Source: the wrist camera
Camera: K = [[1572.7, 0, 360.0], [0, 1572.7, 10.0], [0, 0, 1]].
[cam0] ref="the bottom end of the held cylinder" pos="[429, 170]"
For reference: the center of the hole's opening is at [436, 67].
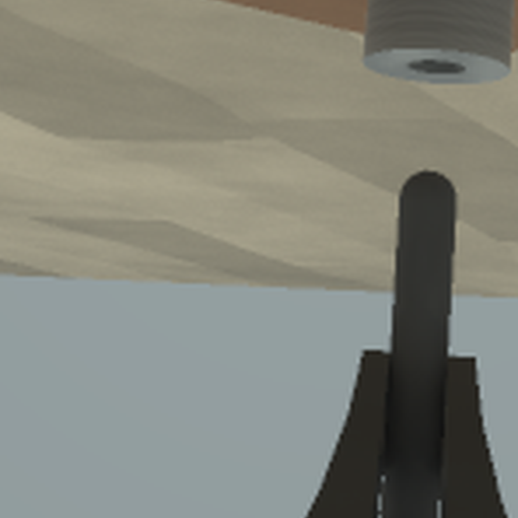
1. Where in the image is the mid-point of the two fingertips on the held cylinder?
[416, 396]
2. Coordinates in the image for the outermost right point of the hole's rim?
[465, 69]
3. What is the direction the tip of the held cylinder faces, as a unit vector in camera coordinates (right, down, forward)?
[0.06, -1.00, 0.07]
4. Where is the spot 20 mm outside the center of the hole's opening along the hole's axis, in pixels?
[423, 248]
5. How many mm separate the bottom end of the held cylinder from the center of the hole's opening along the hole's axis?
11.8 mm
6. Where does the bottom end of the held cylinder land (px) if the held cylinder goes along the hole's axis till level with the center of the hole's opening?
[437, 64]
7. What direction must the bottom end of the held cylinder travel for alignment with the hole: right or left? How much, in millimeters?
0.1 mm left
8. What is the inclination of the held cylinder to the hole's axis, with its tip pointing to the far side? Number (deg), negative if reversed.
-11
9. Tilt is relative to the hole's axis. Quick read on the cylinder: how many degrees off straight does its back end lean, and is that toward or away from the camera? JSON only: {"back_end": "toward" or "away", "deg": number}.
{"back_end": "away", "deg": 11}
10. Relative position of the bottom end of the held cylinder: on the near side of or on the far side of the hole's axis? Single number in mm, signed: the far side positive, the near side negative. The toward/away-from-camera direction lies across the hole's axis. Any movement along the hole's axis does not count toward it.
-1.2
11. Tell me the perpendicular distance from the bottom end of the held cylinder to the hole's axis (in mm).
1.2
